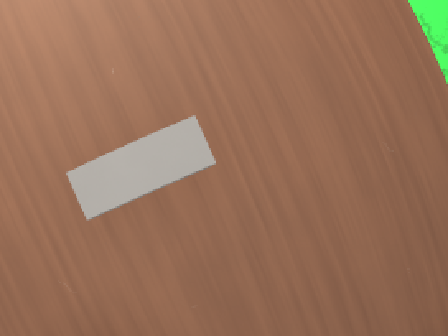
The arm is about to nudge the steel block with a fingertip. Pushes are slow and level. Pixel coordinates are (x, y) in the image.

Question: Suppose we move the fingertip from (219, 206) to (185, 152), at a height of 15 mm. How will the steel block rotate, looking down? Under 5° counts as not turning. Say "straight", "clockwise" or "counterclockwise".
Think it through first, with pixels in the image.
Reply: In the image, it goes mostly up.
The center of mass is at (141, 168).
The push's line passes right of the center of mass.
Pushing up, right of the center of mass, turns it counterclockwise.
Answer: counterclockwise
